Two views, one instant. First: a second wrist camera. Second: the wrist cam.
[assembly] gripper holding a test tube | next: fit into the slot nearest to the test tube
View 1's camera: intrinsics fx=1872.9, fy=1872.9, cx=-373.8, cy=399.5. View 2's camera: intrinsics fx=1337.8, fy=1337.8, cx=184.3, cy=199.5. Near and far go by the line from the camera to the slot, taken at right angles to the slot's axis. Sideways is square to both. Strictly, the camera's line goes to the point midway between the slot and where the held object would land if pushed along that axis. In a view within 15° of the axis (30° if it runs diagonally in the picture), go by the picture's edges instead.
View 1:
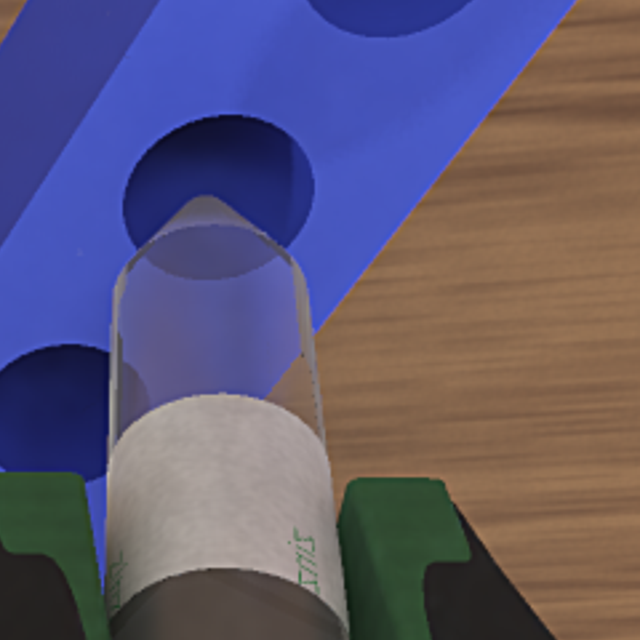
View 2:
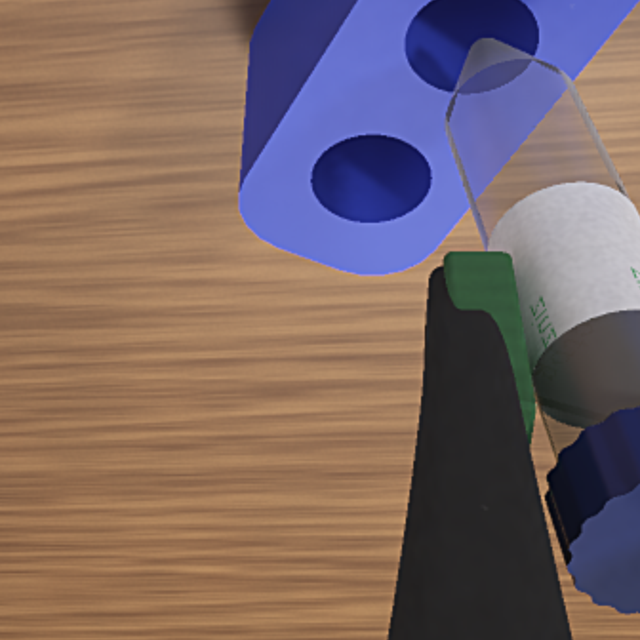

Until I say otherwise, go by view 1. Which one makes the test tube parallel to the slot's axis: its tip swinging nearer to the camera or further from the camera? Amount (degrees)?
further, 1°
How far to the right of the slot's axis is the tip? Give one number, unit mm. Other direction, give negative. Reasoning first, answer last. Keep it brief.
Tip at [204, 214], slot at [217, 199]
Gap along the axis ≈ 2.3 mm
Pushed straight in, it lands at [200, 202]
Its miss has a component of 17.2 px to the left
Scale that way ≈ 11.78 px/mm
Offset = 17.2 / 11.78 = 1.5 mm
=> -1.5
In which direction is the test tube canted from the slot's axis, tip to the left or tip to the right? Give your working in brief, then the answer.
Tip at [204, 214]
50 mm back along its center line: [222, 604]
If it were straight, that would be at [331, 566]
The difference has a component of 115.6 px to the left
At about 15.53 px/mm, that's 115.6 / 15.53 = 7.4 mm
Its rear end leans asin(7.4 / 50) = 9° that way, so its tip points to the right
=> right
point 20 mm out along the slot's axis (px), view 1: [260, 314]
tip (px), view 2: [485, 51]
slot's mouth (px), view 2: [471, 42]
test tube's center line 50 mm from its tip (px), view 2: [601, 334]
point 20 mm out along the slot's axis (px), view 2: [484, 146]
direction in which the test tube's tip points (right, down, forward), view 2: [-0.04, -0.62, 0.78]
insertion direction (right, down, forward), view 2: [0.08, -0.68, 0.72]
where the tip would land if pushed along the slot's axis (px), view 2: [483, 40]
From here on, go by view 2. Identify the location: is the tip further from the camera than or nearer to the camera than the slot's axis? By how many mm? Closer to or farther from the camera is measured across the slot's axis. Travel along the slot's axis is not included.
0.0 mm
